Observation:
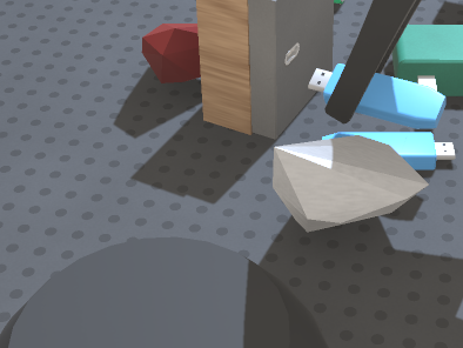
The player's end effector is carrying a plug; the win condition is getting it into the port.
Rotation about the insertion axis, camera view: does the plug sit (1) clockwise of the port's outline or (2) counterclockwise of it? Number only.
2
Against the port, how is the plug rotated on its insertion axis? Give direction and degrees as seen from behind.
Anticlockwise 21°
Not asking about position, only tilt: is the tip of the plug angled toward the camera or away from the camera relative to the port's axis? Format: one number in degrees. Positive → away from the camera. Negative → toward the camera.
-1
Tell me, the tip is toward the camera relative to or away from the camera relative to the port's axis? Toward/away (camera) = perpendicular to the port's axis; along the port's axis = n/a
toward
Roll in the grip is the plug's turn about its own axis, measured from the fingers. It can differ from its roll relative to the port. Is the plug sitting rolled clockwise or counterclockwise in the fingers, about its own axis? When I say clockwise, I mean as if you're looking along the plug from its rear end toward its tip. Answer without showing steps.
counterclockwise
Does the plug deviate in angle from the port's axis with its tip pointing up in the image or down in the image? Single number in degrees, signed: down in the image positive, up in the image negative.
1
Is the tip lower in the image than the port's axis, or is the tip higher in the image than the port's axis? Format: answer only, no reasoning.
lower
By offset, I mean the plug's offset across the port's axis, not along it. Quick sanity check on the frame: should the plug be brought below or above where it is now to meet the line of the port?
Above
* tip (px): (312, 78)
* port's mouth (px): (292, 53)
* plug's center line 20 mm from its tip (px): (366, 92)
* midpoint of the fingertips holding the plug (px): (347, 101)
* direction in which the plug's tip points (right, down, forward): [-0.92, -0.23, 0.32]
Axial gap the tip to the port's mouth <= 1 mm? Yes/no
no
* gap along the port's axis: 11.5 mm
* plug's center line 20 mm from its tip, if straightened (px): (366, 93)
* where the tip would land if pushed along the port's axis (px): (282, 69)
